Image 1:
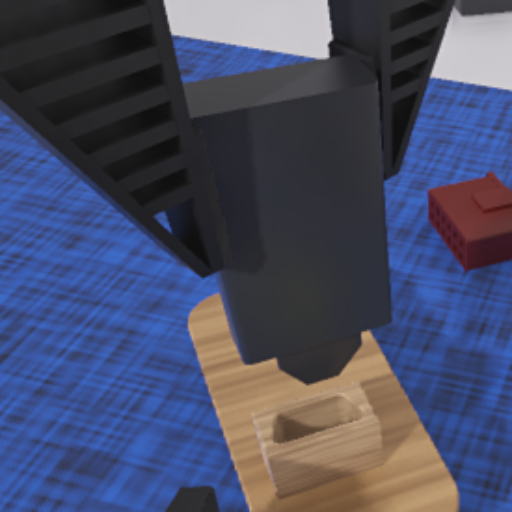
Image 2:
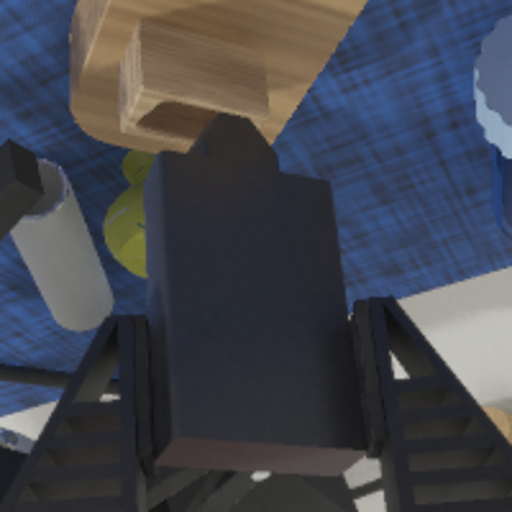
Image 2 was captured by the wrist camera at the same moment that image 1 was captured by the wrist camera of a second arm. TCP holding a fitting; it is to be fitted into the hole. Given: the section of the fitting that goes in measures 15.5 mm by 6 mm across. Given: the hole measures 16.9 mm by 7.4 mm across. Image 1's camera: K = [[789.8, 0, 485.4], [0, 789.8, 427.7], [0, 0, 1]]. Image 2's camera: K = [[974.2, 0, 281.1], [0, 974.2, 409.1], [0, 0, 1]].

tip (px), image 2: x=232, y=119
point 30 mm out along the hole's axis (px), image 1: x=291, y=285
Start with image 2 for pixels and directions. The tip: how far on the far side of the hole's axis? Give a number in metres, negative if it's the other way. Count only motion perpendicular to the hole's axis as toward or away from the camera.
-0.0043
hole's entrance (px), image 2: x=195, y=125
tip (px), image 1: x=321, y=376
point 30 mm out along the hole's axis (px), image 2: x=206, y=290
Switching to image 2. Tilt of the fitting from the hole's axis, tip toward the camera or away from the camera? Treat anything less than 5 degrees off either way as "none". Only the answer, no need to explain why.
none
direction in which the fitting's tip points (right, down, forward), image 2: [-0.09, -0.91, 0.40]
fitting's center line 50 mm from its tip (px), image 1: x=279, y=119
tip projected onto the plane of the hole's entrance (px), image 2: x=231, y=104
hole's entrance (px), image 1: x=315, y=415
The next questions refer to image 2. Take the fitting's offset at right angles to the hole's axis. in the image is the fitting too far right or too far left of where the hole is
too far right
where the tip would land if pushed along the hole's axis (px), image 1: x=323, y=387
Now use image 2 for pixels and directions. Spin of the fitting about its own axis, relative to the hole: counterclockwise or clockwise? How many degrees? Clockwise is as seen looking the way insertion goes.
counterclockwise, 2 degrees
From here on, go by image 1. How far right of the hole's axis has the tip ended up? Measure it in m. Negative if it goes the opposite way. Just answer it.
0.0023
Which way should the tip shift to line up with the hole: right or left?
left
